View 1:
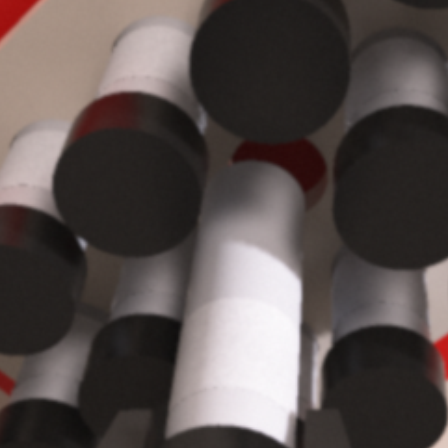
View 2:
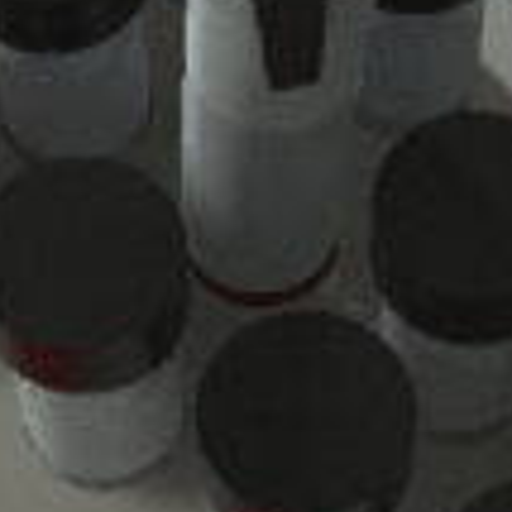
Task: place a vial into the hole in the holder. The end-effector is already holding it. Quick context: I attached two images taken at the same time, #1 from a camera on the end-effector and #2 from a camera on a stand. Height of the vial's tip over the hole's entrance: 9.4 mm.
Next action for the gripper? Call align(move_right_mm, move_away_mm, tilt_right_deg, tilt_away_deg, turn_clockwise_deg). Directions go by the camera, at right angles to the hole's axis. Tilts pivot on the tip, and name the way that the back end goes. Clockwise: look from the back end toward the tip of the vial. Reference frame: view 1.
align(3.4, 0.4, -1, -4, 0)
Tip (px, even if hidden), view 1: (254, 200)
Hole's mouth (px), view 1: (278, 175)
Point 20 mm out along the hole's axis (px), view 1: (271, 242)
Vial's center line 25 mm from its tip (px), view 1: (244, 302)
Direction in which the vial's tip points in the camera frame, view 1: [0.02, -0.68, 0.73]
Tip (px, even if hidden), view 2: (257, 226)
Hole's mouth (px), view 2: (261, 237)
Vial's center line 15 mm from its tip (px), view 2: (265, 154)
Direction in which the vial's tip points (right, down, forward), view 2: [-0.11, 0.50, 0.86]
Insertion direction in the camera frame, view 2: [-0.05, 0.49, 0.87]
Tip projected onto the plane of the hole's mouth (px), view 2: (259, 266)
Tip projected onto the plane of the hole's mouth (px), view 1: (257, 171)
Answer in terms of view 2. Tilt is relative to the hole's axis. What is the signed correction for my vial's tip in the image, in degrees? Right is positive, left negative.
3.6°
